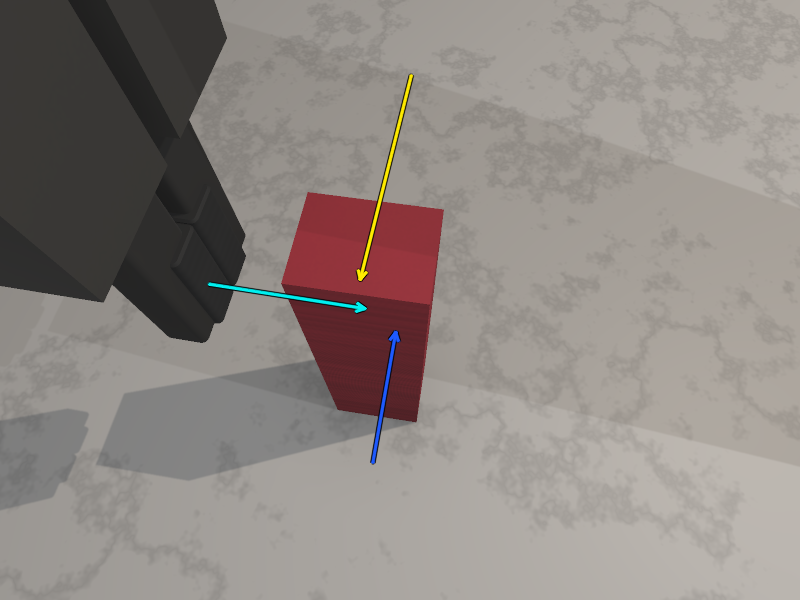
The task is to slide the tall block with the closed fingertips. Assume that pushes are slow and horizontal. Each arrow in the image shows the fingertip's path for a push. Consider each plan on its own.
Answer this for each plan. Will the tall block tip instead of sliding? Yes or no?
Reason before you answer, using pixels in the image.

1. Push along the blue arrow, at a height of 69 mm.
Center of mass: (376, 337)
Path: (372, 462) to (395, 332)
The push is 69 mm up, and the edge of the base is 14 mm past the center of mass.
Tipping takes table friction over about 0.2, and most tables have more.
Answer: Yes

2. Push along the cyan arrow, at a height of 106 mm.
Center of mass: (376, 337)
Path: (209, 284) to (364, 308)
The push is 106 mm up, and the edge of the base is 19 mm past the center of mass.
Tipping takes table friction over about 0.2, and most tables have more.
Answer: Yes
